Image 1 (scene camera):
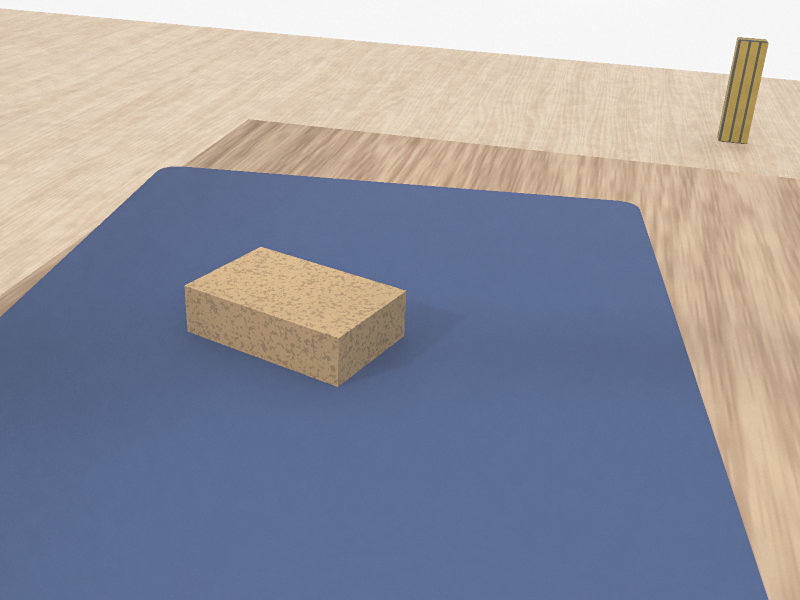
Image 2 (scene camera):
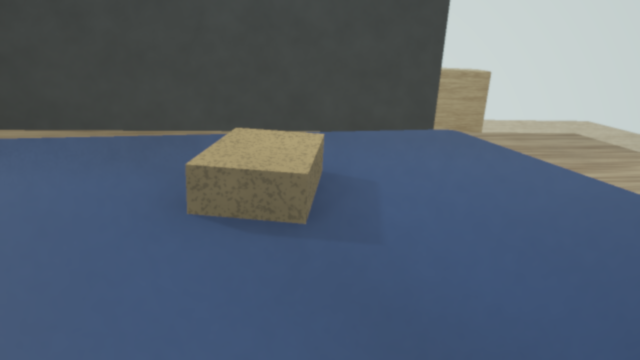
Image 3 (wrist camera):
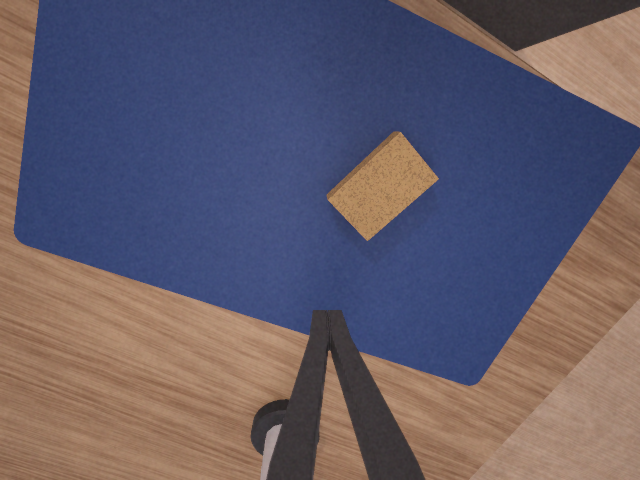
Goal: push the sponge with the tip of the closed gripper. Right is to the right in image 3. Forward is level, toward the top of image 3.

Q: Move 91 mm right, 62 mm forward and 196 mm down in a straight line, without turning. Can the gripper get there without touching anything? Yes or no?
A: No
